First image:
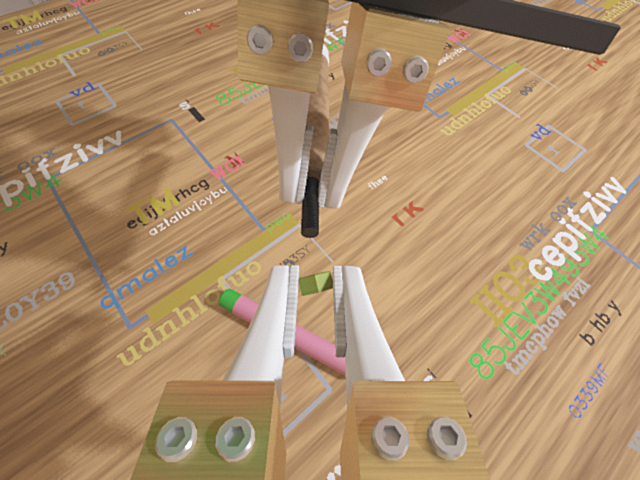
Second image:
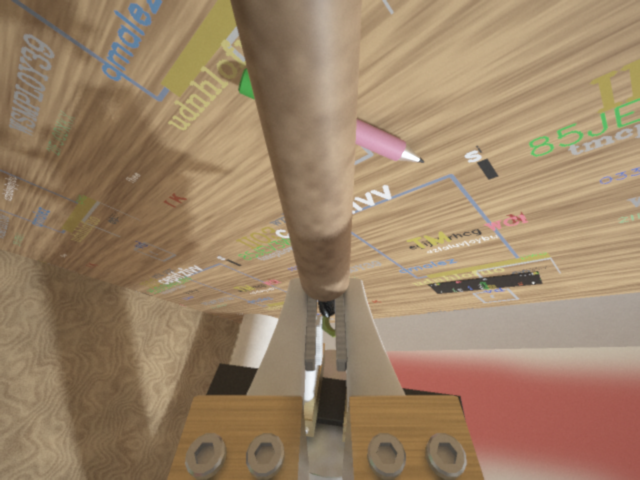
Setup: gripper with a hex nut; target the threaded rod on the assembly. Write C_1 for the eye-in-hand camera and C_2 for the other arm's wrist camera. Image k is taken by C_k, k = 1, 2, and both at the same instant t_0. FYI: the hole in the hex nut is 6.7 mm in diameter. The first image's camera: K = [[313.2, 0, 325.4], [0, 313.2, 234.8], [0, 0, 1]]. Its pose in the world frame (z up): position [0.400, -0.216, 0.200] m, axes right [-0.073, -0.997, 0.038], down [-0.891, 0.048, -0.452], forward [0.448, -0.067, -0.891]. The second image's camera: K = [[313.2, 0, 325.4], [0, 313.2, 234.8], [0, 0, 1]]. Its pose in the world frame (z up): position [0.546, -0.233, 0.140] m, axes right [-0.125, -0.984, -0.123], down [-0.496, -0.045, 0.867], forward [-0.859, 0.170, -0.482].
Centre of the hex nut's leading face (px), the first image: (313, 274)
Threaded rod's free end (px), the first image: (309, 233)
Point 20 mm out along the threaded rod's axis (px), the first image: (308, 293)
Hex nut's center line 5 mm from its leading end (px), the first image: (317, 291)
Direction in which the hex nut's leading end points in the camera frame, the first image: [-0.24, -0.97, 0.10]
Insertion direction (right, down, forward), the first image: [0.00, -0.85, 0.53]
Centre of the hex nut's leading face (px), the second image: (333, 322)
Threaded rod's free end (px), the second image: (328, 308)
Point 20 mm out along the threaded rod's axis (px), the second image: (329, 328)
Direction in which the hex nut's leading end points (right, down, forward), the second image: [-0.34, -0.17, -0.93]
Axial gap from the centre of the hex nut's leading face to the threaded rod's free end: 13.9 mm
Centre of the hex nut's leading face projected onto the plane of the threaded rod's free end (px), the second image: (332, 308)
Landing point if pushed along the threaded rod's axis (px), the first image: (314, 234)
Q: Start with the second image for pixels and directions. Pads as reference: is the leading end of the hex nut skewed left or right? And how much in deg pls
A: Unclear from this view: somewhere between 46° left and 5° right. I'd look again from closer, or from another side.
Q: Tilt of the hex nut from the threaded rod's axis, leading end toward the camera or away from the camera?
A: Toward
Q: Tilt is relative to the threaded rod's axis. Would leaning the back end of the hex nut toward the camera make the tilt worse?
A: No
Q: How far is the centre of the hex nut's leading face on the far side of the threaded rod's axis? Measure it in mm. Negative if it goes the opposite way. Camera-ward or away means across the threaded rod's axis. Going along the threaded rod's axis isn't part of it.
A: +0.1
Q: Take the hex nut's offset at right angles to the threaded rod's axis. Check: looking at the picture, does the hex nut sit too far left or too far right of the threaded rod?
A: Too far right
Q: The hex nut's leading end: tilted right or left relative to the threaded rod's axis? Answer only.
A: Left
